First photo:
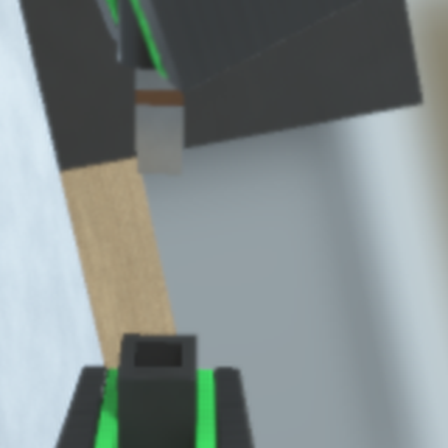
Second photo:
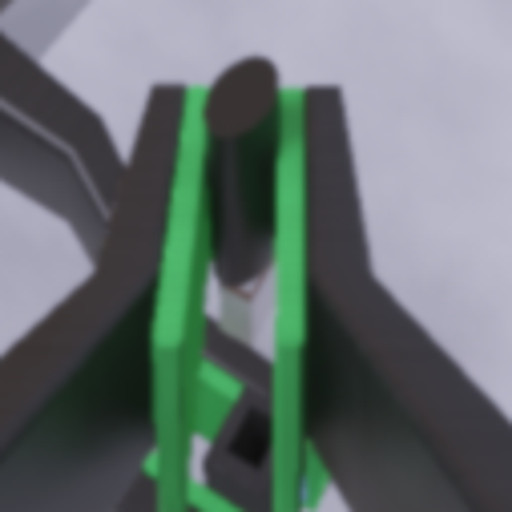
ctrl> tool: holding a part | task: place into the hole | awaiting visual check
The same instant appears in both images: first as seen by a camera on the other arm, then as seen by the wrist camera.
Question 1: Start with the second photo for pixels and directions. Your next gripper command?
It's lined up and straight, so guide it straight in.
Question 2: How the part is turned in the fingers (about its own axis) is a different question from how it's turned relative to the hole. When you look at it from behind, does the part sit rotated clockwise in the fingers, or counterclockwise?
clockwise
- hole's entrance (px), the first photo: [158, 354]
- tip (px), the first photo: [160, 166]
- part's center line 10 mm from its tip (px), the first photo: [160, 93]
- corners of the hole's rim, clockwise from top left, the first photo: [136, 342], [182, 342], [181, 366], [133, 366]
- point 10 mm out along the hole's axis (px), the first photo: [158, 292]
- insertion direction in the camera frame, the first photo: [-0.02, 0.93, 0.37]
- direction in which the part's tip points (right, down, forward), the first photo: [-0.02, 0.93, 0.37]
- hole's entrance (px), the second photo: [254, 437]
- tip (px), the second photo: [249, 317]
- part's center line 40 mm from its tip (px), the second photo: [241, 95]
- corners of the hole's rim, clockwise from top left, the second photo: [250, 404], [284, 423], [258, 471], [224, 450]
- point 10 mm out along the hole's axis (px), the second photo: [253, 397]
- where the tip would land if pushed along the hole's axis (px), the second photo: [253, 439]
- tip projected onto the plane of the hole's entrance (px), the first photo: [160, 354]
